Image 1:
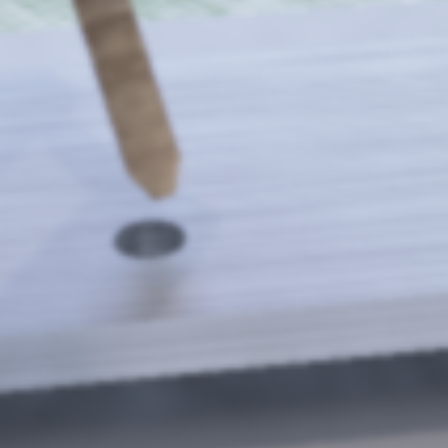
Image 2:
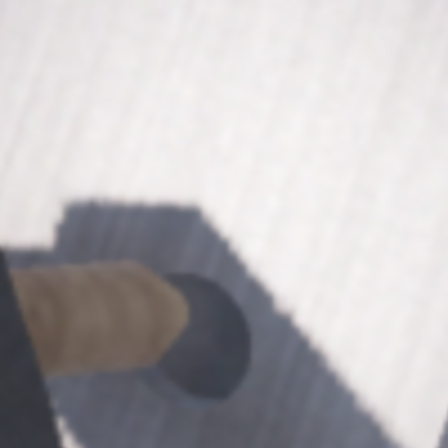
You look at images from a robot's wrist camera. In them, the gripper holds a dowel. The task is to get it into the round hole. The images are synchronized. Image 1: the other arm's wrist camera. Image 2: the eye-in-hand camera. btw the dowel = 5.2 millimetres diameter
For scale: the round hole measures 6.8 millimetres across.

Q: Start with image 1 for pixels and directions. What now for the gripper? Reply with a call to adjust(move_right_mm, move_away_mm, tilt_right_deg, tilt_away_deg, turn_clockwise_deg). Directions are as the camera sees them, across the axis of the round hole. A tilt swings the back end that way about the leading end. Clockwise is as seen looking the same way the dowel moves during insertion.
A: adjust(-1.5, -0.8, 15, -28, 0)
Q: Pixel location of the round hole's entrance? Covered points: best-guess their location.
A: (149, 239)
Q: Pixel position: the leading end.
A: (164, 198)
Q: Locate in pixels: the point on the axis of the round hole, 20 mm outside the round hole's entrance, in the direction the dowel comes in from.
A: (138, 44)
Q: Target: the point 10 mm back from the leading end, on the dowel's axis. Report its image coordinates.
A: (131, 93)
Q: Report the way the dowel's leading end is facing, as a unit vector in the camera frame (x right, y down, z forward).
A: [0.30, 0.95, -0.01]
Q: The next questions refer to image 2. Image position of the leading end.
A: (172, 310)
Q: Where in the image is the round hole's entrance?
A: (187, 339)
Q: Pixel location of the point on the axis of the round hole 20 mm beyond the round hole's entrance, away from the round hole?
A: (113, 371)
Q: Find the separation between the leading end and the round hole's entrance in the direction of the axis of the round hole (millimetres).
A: 4
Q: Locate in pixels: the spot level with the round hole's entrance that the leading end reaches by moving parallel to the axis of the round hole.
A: (185, 305)
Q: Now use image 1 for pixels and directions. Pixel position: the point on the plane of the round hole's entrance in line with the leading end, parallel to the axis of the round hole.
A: (166, 233)
